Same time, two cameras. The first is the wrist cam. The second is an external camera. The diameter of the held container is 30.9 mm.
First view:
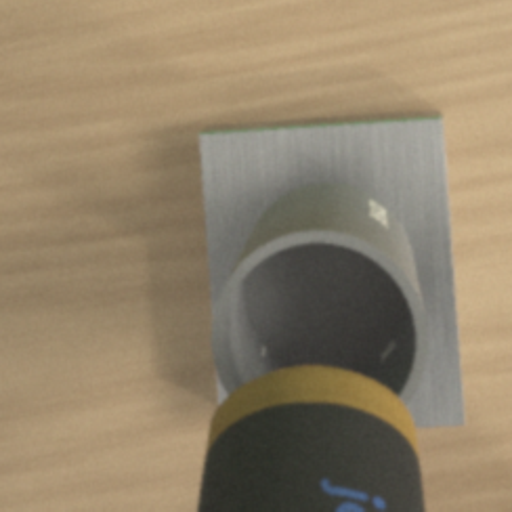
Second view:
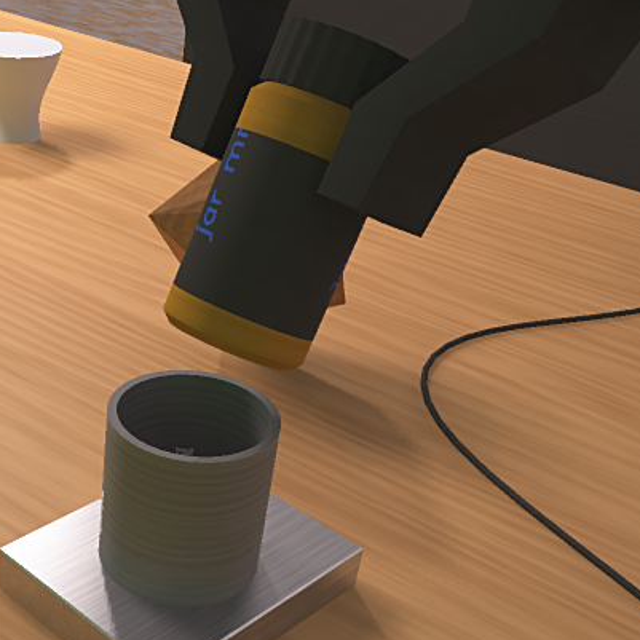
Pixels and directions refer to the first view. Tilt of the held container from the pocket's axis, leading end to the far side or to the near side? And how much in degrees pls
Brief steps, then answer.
Leading end at (312, 428)
10 mm back along its center line: (311, 493)
If it were straight, that would be at (308, 466)
The difference has a component of 30.6 px to the far side
At about 7.2 px/mm, that's 30.6 / 7.2 = 4.2 mm
Its rear end leans asin(4.2 / 10) = 25° that way, so its leading end points to the near side
Answer: 25 degrees to the near side
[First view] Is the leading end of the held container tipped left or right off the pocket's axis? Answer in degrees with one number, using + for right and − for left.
-5
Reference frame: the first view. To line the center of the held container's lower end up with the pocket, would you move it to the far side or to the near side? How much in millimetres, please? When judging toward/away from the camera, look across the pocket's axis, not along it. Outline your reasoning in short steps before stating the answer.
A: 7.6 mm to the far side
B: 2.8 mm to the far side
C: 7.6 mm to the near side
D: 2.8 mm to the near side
The first view: leading end at (312, 428), pocket at (319, 339)
The second view: leading end at (228, 345), pocket at (194, 413)
Let g be the gap along the axis, d the offset away from the first view's camera, and s the offset to the right in the first view
s ≈ 0.7 mm
In the first view it looks 12.4 mm out along the axis: 0.38 g + 0.92 d - 0.01 s = 12.4
In the second view it looks 14.8 mm out along the axis: 0.85 g + 0.32 d + 0.41 s = 14.8
Solving: g = 14.2 mm, d = 7.6 mm
Answer: C
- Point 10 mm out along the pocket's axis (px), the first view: (315, 365)
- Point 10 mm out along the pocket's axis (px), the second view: (198, 371)
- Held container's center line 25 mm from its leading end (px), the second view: (277, 230)
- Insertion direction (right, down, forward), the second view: [-0.07, 0.83, 0.56]
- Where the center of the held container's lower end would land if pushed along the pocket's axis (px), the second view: (221, 403)
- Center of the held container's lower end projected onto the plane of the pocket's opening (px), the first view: (317, 384)
